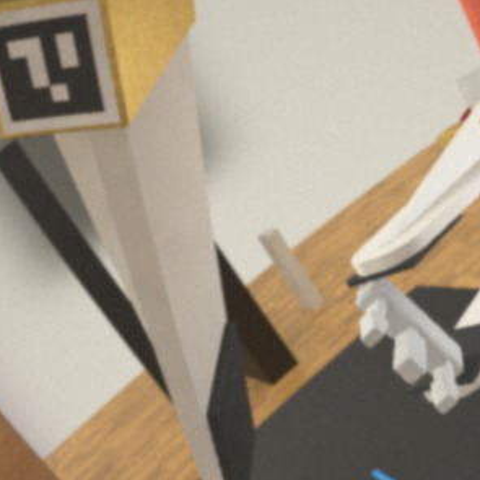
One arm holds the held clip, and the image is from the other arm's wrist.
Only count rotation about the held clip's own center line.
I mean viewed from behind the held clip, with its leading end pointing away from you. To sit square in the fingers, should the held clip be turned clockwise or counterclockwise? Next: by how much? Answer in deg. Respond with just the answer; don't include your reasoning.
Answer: counterclockwise, 18 degrees
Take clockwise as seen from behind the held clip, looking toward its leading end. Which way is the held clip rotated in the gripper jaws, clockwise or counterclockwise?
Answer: clockwise
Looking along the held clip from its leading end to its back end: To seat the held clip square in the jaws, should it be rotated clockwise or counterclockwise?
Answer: clockwise
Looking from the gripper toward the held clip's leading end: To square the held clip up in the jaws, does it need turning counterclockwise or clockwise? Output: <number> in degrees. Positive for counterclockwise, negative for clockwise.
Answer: 18
